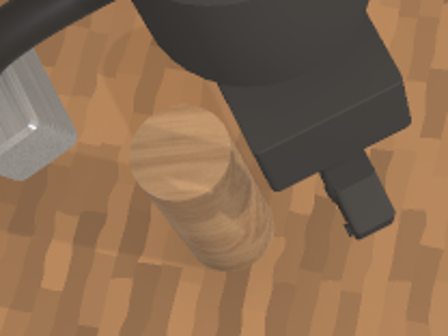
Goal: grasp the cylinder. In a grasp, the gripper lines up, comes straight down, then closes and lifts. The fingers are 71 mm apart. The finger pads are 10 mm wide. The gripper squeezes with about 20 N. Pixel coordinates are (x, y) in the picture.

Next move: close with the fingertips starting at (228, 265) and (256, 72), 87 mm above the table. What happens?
It slips out as the fingers close.
